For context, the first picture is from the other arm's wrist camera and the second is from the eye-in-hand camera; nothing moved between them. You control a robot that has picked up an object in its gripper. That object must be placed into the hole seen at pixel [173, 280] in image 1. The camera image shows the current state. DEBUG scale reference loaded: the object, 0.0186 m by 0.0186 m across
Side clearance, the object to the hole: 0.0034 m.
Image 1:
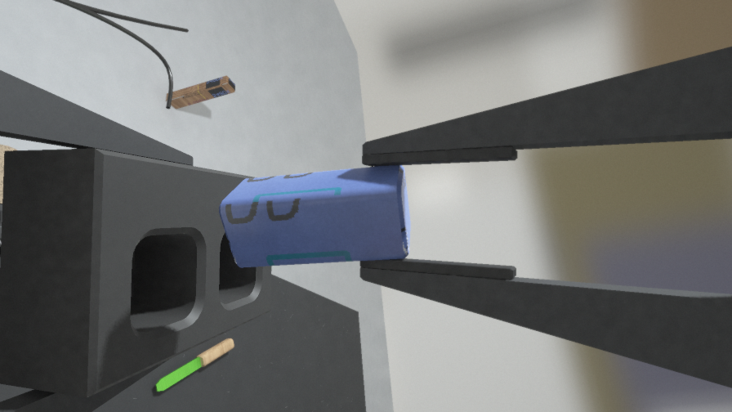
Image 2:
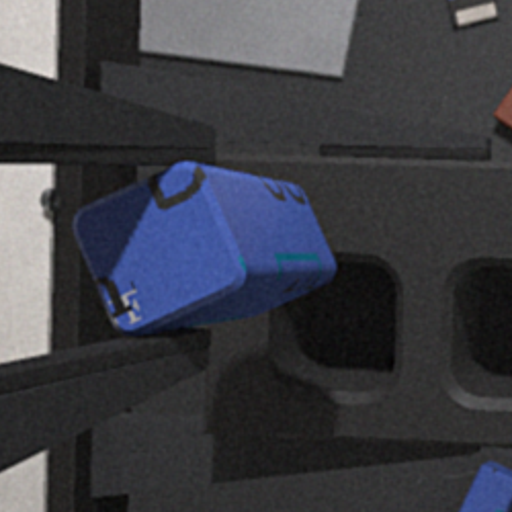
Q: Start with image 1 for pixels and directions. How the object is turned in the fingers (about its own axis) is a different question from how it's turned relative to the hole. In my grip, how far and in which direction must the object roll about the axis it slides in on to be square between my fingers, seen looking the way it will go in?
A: 27° clockwise

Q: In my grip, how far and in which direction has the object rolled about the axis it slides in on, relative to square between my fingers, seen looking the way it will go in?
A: 27° counterclockwise

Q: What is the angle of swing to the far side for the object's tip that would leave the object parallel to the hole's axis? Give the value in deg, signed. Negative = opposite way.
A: 4

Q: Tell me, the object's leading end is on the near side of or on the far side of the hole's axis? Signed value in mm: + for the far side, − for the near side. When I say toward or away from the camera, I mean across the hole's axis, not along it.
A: -4.1

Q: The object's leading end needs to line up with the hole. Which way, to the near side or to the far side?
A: far side

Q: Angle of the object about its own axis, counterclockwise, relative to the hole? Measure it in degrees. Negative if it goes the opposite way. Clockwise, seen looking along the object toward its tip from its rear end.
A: 27

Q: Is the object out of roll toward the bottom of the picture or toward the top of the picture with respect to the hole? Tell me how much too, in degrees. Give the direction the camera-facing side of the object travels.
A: down, 27°

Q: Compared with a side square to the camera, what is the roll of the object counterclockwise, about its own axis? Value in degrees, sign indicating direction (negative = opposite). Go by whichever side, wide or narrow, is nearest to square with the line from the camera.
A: 26
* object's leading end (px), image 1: [240, 222]
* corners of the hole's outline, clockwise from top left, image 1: [138, 236], [203, 232], [200, 315], [135, 339]
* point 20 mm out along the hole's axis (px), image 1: [237, 284]
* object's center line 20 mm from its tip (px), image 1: [314, 216]
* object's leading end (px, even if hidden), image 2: [271, 250]
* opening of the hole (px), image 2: [328, 327]
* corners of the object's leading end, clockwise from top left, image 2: [206, 226], [296, 185], [335, 273], [245, 315]
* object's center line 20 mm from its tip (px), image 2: [225, 249]
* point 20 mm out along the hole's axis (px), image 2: [285, 345]
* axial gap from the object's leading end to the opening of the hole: 21.9 mm
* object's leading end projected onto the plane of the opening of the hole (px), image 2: [319, 240]
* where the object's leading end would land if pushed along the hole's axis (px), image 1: [169, 220]

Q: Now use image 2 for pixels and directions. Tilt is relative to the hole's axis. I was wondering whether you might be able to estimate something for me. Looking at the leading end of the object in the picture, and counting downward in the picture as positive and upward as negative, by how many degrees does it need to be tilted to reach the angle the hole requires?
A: -4°

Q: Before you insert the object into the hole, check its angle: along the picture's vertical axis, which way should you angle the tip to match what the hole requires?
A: Up
